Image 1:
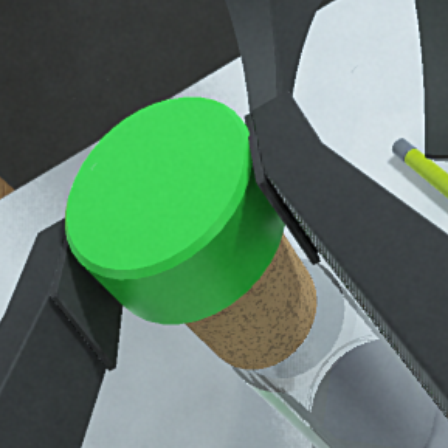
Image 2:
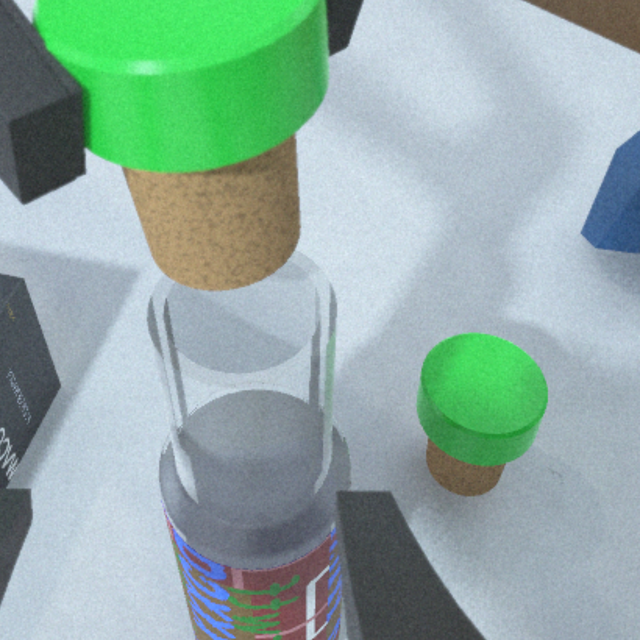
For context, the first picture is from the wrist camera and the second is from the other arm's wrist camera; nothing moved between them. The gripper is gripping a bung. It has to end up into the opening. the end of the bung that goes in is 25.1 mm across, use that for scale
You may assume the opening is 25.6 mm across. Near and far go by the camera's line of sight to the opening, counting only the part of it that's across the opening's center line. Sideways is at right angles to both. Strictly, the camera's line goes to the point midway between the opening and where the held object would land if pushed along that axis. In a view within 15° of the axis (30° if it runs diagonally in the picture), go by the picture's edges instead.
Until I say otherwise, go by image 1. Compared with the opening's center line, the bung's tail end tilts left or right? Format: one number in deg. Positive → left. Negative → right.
-3
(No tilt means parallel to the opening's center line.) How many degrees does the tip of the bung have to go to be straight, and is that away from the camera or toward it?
3°, toward the camera
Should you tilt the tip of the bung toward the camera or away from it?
toward
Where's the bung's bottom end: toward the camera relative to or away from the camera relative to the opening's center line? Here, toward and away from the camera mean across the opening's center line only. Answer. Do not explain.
Toward
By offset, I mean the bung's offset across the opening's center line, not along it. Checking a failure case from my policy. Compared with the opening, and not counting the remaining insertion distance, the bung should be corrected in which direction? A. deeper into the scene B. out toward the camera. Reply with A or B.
A
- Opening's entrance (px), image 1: (286, 314)
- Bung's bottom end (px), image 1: (258, 307)
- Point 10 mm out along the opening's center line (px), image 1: (264, 290)
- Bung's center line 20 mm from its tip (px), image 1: (214, 252)
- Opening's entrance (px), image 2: (242, 306)
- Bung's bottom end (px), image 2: (224, 231)
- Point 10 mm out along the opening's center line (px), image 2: (238, 265)
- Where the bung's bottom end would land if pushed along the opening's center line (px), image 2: (230, 285)
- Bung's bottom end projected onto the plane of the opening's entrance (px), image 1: (288, 338)
